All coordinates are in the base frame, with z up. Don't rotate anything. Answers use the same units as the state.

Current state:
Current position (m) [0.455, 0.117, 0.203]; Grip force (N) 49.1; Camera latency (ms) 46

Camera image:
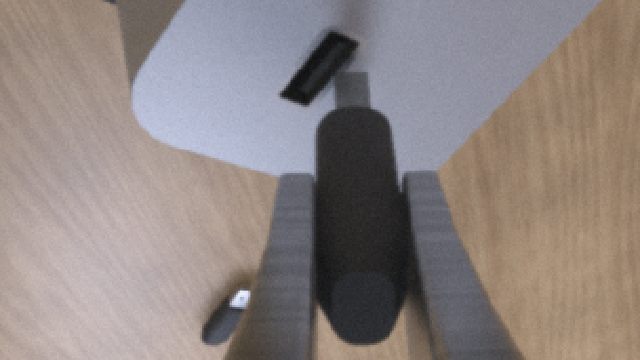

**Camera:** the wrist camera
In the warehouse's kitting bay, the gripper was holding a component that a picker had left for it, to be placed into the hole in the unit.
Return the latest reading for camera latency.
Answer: 46 ms
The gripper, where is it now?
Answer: [0.455, 0.117, 0.203]
